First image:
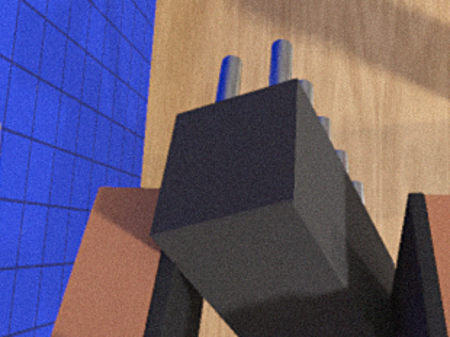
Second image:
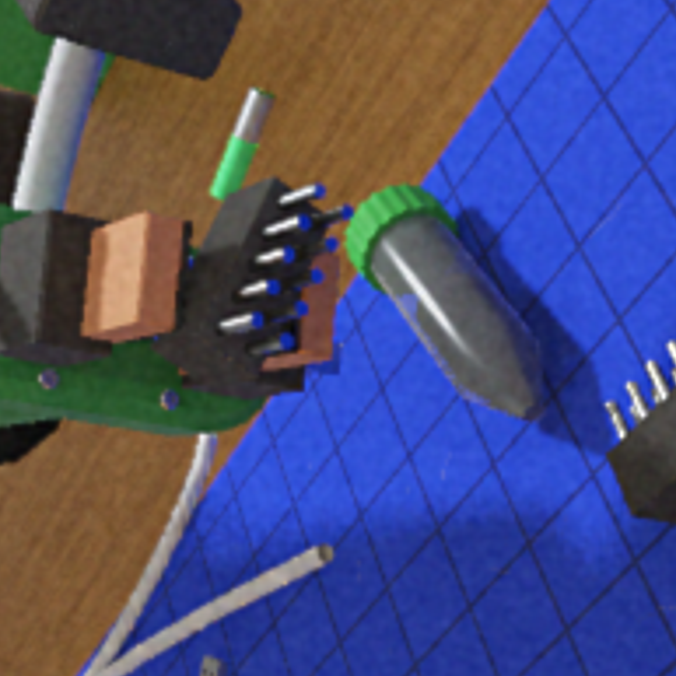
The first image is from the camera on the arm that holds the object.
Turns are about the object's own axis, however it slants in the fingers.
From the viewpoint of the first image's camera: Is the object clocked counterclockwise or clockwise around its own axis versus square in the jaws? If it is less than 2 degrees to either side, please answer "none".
counterclockwise
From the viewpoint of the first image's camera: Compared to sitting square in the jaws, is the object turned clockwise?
no
